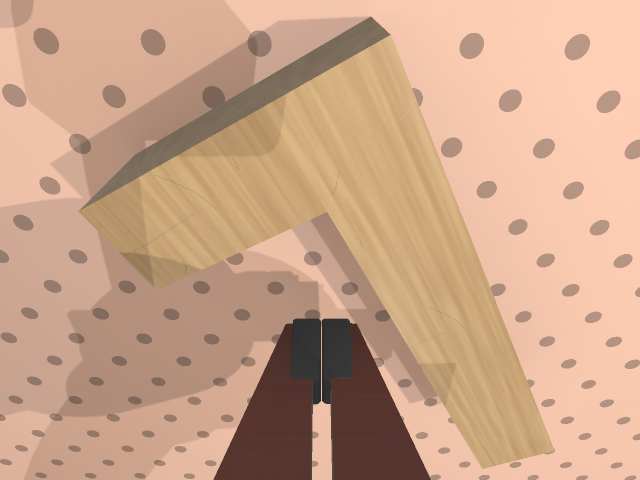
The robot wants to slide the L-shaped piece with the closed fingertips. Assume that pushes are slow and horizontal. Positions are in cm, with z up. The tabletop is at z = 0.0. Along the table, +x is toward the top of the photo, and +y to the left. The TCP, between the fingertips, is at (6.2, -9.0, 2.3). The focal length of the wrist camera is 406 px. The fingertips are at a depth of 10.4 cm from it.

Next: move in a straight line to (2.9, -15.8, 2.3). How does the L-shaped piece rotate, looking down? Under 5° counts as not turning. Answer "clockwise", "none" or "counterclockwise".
counterclockwise
